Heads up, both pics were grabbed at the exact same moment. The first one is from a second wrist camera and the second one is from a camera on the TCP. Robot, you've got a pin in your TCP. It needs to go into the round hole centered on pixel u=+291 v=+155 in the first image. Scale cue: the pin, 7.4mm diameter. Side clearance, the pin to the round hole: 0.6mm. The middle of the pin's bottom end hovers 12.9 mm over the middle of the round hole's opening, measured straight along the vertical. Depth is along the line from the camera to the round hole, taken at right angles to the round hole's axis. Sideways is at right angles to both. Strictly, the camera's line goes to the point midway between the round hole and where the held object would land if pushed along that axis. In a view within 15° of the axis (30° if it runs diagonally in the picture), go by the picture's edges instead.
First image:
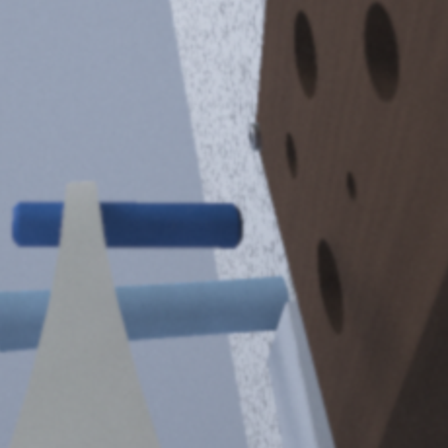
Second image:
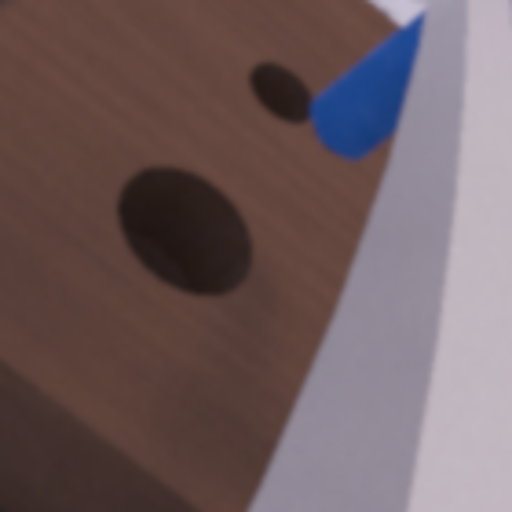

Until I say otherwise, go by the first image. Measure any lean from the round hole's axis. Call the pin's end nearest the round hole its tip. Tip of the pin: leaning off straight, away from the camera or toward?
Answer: Away
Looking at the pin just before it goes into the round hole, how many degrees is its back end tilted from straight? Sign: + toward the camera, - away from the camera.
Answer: +4°
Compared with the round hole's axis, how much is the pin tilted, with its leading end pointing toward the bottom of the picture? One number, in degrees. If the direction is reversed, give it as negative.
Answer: 5
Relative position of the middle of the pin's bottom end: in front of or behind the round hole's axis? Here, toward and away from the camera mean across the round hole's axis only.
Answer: in front
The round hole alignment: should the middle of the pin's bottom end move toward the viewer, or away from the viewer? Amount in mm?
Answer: away, 14 mm
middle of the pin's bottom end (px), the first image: x=240, y=225
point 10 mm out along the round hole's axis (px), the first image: x=237, y=159
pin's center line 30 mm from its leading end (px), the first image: x=60, y=224
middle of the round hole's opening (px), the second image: x=282, y=92
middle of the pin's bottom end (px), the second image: x=333, y=132
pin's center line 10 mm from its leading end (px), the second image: x=403, y=77
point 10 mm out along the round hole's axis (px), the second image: x=334, y=37
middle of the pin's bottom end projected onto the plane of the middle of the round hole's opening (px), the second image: x=260, y=206
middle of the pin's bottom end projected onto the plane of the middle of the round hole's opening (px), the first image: x=318, y=220
